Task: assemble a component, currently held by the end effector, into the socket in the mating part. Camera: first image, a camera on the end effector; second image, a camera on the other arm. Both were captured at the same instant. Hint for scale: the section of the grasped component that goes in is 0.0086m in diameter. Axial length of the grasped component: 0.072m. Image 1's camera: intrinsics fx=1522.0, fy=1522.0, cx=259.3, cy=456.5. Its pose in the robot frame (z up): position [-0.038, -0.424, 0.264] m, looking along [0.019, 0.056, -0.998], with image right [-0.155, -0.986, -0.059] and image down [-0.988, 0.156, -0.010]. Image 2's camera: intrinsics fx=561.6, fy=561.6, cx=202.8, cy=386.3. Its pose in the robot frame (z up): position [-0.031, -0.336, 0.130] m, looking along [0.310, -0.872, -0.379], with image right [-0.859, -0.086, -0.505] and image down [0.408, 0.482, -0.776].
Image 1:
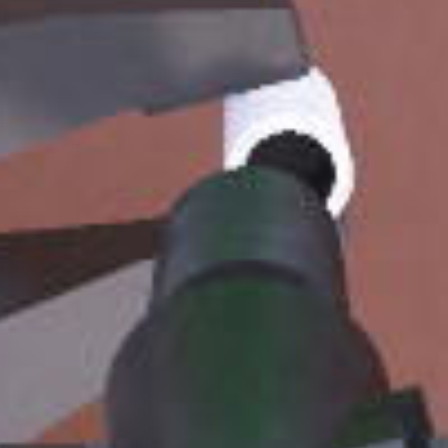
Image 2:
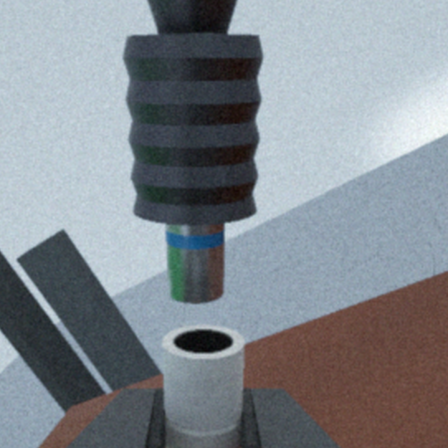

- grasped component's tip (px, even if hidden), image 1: [250, 208]
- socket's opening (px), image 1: [288, 176]
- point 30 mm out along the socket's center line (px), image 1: [303, 286]
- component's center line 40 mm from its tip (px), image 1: [248, 385]
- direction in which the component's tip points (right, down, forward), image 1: [0.00, -0.49, 0.87]
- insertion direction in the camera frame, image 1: [-0.03, -0.49, 0.87]
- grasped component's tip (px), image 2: [196, 293]
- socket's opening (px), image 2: [203, 340]
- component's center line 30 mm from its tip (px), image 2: [193, 68]
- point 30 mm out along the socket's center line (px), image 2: [203, 148]
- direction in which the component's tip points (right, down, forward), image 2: [0.00, 0.86, 0.51]
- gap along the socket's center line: 10 mm
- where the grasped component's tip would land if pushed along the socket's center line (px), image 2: [196, 351]
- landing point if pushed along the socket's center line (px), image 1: [248, 177]
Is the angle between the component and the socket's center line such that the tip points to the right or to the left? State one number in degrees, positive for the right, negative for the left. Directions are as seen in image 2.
0
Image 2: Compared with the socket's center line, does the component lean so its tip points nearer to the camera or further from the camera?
further
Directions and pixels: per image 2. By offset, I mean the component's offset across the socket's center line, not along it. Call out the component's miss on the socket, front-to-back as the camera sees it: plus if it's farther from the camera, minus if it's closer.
-4 mm
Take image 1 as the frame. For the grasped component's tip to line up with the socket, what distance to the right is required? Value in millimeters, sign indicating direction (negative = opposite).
4
